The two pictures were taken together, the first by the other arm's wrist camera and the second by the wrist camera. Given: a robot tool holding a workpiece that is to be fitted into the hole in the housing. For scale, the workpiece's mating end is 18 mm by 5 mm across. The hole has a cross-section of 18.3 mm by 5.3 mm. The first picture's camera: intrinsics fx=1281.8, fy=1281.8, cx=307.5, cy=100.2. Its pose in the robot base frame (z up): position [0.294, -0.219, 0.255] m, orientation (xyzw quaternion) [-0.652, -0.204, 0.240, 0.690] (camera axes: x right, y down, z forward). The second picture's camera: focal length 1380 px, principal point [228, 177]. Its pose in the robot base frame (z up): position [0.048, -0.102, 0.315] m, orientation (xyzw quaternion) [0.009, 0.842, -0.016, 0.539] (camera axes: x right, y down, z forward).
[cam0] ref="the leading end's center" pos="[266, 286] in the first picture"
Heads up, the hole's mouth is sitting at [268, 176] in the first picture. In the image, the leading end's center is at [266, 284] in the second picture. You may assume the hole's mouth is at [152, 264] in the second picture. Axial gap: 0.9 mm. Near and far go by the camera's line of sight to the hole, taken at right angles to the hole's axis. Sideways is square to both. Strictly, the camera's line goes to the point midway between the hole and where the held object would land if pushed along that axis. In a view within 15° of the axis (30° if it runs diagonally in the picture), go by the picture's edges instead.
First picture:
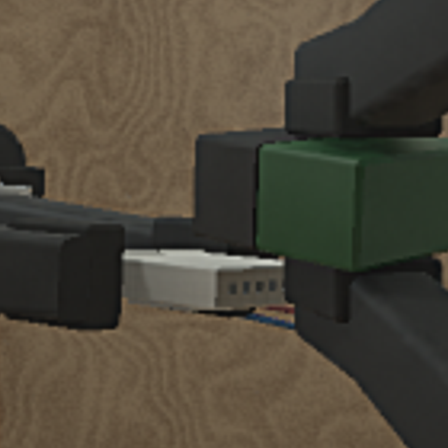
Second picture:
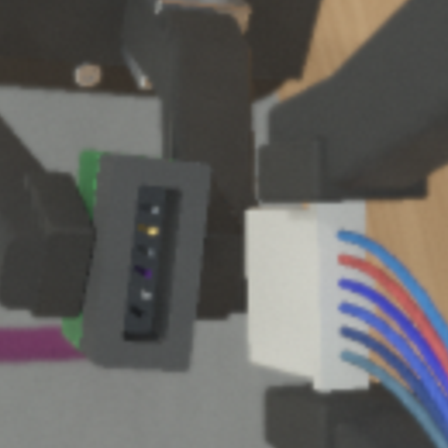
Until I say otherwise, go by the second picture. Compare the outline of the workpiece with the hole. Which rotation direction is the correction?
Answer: Clockwise
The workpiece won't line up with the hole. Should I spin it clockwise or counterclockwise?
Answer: Spin it 7° clockwise.
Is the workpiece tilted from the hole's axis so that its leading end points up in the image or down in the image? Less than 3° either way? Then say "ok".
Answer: down
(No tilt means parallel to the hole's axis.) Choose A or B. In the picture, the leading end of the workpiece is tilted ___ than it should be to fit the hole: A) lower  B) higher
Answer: A
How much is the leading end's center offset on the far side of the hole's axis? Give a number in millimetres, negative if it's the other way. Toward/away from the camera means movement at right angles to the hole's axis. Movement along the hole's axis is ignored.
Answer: 13.5
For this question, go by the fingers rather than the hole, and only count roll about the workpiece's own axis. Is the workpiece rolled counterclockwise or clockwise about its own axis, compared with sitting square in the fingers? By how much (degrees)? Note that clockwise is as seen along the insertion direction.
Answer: 0°
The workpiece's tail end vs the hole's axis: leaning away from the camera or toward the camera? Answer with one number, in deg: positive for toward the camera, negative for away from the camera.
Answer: -3
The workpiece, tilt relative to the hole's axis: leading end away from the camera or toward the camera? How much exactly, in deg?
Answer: toward, 3°
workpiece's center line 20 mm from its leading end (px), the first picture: [148, 272]
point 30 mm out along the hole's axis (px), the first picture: [107, 148]
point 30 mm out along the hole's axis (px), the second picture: [220, 297]
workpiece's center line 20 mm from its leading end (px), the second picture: [338, 294]
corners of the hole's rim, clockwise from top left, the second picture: [138, 184], [182, 188], [166, 344], [122, 341]
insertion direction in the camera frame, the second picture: [-0.27, -0.04, 0.96]
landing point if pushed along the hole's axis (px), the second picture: [263, 283]
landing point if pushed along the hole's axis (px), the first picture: [271, 287]
